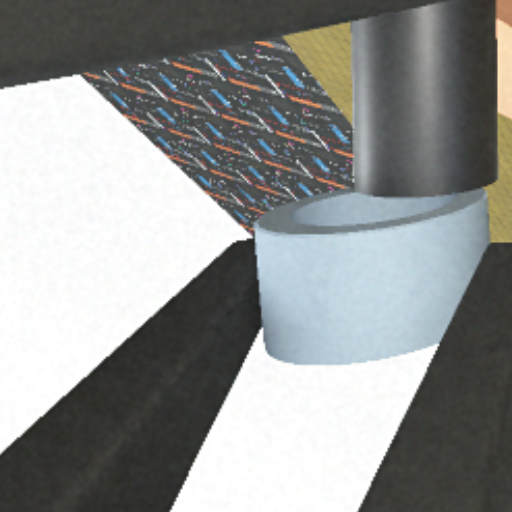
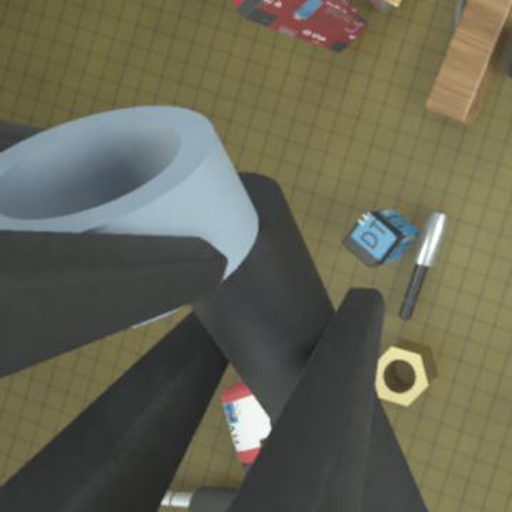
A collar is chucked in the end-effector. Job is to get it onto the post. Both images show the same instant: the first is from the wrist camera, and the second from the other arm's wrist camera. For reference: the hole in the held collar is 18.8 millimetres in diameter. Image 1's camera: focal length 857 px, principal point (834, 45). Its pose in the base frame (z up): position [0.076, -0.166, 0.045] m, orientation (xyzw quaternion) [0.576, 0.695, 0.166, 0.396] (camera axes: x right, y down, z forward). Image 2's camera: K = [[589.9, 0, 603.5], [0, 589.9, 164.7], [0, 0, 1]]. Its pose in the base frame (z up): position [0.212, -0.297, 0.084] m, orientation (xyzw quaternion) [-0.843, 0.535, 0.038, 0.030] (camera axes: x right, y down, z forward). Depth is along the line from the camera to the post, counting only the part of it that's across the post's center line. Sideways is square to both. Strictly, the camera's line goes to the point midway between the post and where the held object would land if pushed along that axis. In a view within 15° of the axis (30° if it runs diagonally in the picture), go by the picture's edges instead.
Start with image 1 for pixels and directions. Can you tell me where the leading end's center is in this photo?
(377, 204)
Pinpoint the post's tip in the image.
(428, 181)
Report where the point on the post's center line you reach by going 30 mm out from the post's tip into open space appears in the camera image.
(431, 389)
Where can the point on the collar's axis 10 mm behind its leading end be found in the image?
(382, 280)
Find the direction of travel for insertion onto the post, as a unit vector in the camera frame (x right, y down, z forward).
[0.02, -1.00, -0.07]
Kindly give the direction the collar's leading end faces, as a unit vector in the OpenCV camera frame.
[-0.03, -1.00, -0.08]
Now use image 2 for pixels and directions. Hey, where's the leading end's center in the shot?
(152, 254)
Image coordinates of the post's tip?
(216, 212)
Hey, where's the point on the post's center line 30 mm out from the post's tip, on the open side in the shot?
(112, 26)
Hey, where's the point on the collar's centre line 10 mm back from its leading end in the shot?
(114, 198)
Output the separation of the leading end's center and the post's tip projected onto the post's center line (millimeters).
0.7
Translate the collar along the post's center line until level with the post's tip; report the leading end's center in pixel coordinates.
(155, 257)
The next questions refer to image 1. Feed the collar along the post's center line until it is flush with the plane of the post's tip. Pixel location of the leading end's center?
(377, 198)
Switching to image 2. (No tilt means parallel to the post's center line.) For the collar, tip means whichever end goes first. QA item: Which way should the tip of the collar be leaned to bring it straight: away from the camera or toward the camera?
The tip should be leaned 3° away from the camera.
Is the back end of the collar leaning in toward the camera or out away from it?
away
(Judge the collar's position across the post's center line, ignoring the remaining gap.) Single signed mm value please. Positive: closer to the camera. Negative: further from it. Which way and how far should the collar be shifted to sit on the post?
-3.7
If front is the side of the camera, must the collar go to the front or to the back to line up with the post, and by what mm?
To the back, 3.7 mm.
